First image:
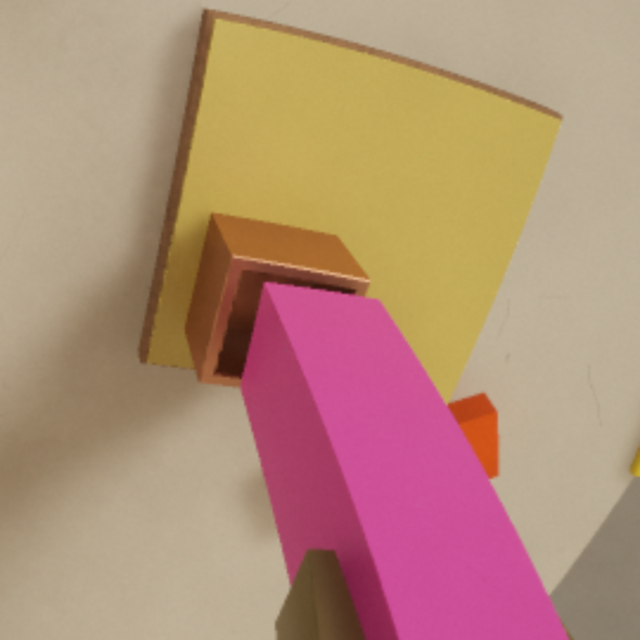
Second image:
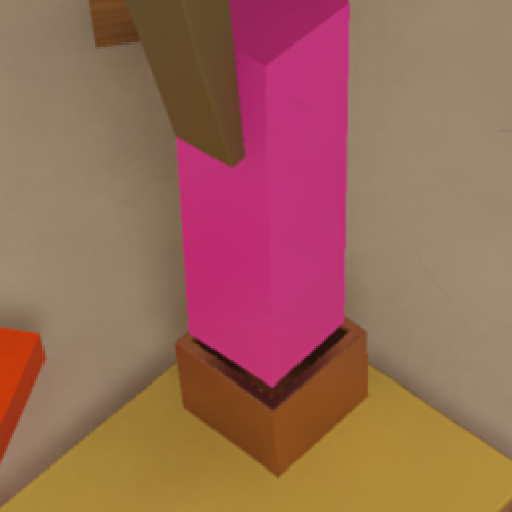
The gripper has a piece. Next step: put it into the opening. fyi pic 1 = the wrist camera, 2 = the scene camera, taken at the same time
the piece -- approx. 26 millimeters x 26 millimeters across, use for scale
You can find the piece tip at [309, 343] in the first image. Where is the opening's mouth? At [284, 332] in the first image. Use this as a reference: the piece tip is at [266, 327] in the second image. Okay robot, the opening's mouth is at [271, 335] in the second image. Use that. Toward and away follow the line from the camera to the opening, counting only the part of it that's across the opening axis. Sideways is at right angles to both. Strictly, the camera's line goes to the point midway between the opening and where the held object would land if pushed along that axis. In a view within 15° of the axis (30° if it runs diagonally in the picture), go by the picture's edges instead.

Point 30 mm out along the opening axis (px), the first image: [319, 411]
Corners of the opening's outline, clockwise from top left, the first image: [243, 271], [353, 291], [319, 387], [215, 373]
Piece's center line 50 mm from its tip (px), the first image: [373, 496]
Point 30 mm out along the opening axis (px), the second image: [264, 251]
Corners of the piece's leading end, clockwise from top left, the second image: [188, 332], [261, 270], [344, 321], [272, 387]
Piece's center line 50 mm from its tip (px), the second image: [263, 175]
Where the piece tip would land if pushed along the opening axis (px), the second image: [268, 348]
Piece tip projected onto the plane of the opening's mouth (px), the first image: [300, 326]

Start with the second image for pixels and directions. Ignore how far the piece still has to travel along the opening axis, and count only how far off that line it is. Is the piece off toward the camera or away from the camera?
toward the camera

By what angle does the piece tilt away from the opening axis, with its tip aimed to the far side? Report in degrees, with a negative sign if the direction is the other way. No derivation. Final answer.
-1

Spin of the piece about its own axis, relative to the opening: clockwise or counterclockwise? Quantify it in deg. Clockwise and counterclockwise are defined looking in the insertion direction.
Counterclockwise, 3°

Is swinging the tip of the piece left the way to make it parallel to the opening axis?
No
